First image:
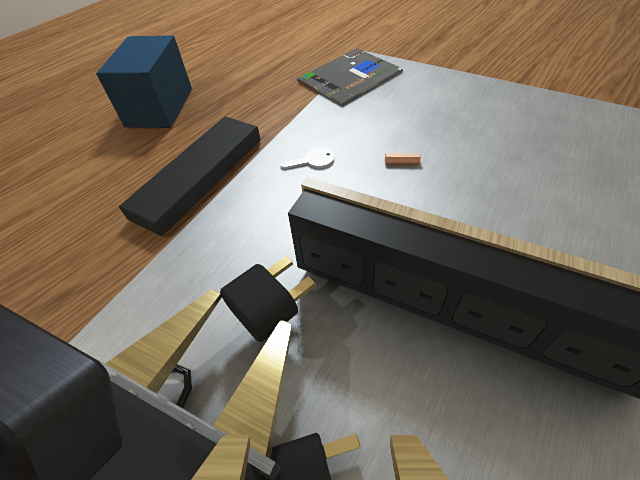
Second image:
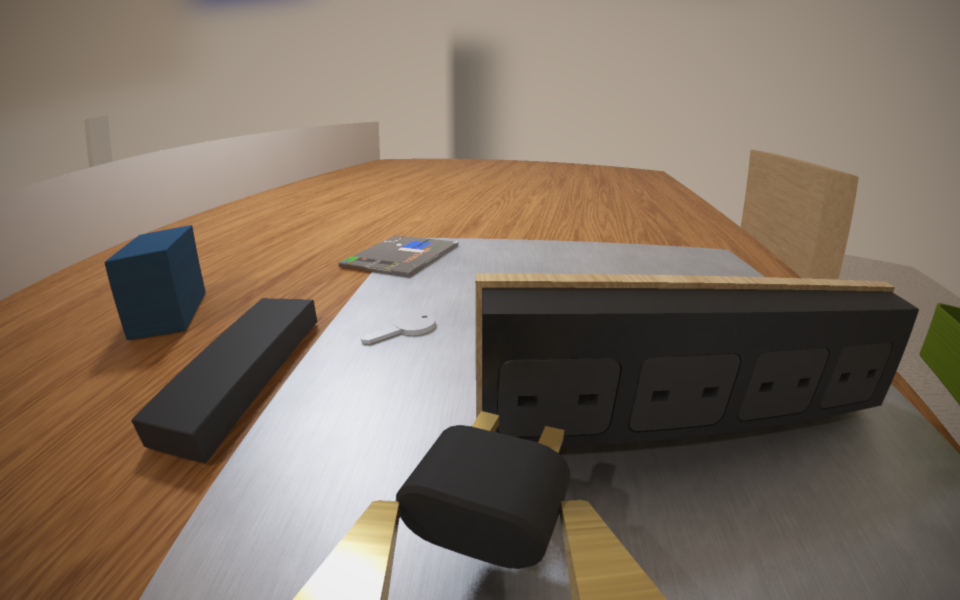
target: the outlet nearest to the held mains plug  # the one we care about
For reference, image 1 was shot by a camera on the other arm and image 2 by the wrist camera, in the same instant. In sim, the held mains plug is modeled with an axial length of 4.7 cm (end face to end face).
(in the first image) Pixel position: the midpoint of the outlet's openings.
[331, 261]

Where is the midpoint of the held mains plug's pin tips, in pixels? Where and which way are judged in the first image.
[300, 269]

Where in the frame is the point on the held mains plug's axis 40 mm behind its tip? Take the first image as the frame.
[249, 309]

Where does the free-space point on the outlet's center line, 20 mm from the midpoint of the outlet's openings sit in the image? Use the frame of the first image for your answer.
[317, 286]

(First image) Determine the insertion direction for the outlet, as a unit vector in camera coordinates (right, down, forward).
[0.44, -0.72, 0.54]

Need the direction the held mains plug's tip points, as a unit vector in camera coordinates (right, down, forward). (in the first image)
[0.75, -0.54, 0.39]

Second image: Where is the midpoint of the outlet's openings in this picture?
[558, 400]

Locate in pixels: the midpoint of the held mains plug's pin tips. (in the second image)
[522, 424]

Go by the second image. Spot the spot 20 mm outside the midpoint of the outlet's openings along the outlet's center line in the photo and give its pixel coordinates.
[567, 437]

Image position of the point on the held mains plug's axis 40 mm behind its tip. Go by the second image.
[475, 513]

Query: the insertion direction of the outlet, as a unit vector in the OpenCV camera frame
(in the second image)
[0.00, -0.40, 0.92]

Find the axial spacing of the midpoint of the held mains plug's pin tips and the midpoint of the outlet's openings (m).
0.0141 m

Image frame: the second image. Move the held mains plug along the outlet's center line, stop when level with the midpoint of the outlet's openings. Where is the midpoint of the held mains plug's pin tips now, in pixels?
[518, 399]

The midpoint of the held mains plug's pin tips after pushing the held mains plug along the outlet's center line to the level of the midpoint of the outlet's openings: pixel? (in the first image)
[311, 253]

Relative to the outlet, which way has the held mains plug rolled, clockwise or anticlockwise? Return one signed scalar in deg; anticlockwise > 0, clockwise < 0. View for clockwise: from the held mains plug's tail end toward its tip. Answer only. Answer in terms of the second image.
0

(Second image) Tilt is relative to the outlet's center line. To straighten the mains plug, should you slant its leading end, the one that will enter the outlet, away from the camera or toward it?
toward

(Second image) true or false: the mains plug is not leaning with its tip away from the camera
false

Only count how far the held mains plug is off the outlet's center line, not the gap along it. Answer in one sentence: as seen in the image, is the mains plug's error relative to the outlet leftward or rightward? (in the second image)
Its error is leftward.

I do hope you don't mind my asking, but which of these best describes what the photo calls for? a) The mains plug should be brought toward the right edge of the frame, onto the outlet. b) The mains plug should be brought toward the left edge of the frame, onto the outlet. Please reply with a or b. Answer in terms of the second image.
a

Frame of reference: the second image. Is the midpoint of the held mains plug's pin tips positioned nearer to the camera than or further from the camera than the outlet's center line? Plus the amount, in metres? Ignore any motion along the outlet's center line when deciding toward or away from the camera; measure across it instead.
nearer, 0.0041 m

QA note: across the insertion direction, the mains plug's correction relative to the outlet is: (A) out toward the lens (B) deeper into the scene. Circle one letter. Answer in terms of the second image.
B
